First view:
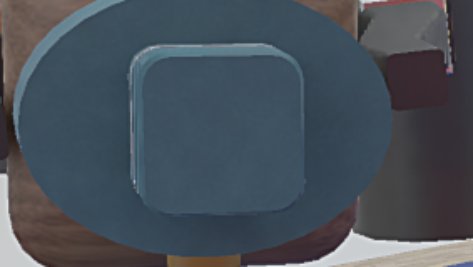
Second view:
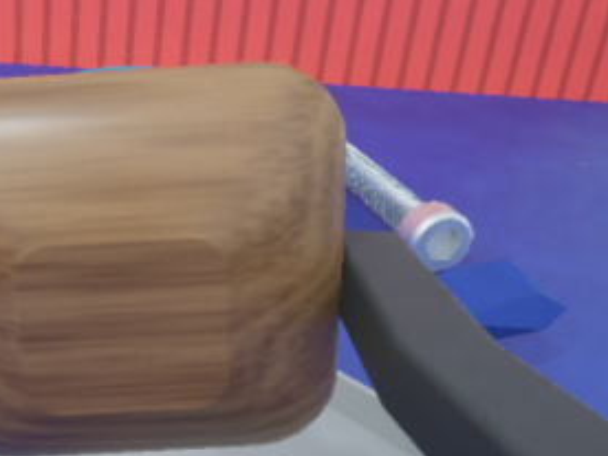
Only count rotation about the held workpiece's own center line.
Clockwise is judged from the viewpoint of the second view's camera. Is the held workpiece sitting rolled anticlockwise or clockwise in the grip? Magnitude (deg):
Anticlockwise, 5.6 degrees
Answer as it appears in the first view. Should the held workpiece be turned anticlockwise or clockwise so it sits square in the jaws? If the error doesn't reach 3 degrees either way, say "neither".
Anticlockwise
